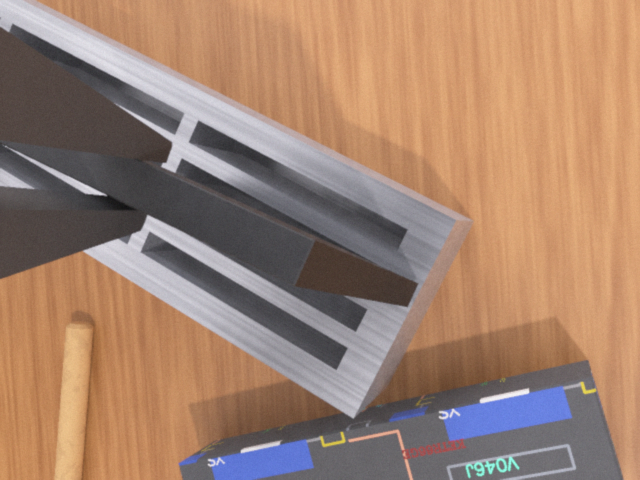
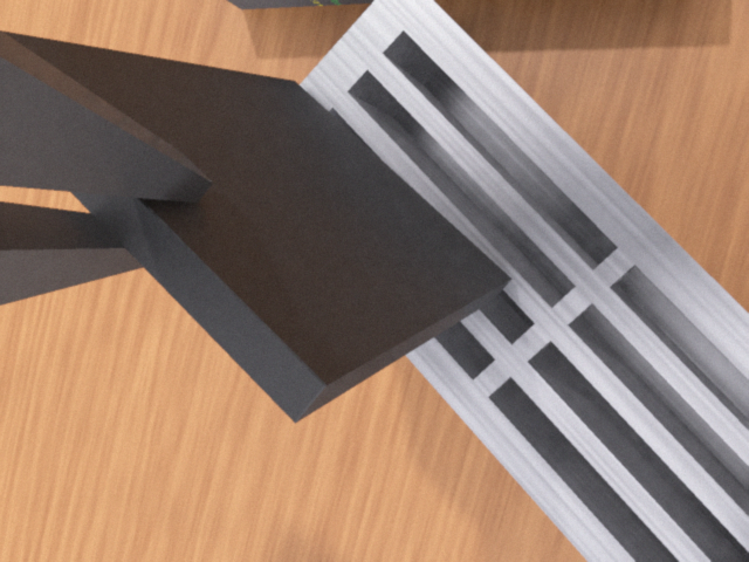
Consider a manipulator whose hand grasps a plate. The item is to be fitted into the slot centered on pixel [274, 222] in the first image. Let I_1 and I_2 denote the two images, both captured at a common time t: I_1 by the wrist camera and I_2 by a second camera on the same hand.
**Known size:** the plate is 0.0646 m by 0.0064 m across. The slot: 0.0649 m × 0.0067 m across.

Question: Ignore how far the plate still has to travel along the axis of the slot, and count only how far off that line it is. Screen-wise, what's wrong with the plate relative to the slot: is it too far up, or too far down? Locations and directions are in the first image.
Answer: It's too far down on the screen.
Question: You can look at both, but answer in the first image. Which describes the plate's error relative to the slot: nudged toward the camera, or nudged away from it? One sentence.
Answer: It's nudged toward the camera.
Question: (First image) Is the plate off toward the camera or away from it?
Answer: toward
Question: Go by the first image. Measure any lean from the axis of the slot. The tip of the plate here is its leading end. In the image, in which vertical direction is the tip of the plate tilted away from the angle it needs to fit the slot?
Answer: Down
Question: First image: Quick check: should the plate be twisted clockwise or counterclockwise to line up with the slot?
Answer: clockwise
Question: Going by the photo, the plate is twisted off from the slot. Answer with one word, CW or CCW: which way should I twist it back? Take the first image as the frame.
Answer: CW
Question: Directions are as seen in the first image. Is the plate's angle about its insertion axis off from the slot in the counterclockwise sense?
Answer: Yes.
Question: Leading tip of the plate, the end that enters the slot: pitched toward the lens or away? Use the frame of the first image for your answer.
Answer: Away
